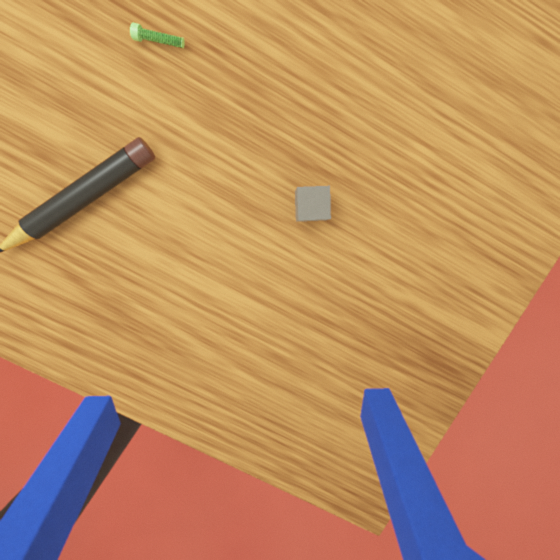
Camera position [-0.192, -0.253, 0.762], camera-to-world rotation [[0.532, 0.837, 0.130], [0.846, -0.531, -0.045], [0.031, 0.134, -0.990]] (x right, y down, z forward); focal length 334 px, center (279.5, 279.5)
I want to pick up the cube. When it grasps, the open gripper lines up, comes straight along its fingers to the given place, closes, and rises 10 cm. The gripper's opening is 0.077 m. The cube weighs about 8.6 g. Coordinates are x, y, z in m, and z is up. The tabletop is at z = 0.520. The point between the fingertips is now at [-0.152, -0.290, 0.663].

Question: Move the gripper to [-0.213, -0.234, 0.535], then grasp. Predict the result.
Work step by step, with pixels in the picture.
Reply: Open fingertips: [218, 193] and [334, 192]
Their height above the table: 0.015 m
Way in: clear.
The fingers overlap it by 0.008 m from their tips.
Width at the pads: 0.020 m
Once gripped, the pads press on it head-on.
Weight: about 8.6 g
Center of mass: [312, 204]
The pads can hold that.
Answer: It's held firmly, and lifts cleanly.

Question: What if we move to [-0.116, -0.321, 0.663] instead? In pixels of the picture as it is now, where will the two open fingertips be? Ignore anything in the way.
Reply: [103, 545] and [335, 536]

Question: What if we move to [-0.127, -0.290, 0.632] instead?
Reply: [184, 418] and [371, 412]

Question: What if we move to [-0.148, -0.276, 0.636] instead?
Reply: [180, 364] and [376, 359]

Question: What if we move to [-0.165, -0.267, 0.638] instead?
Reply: [173, 317] and [376, 313]
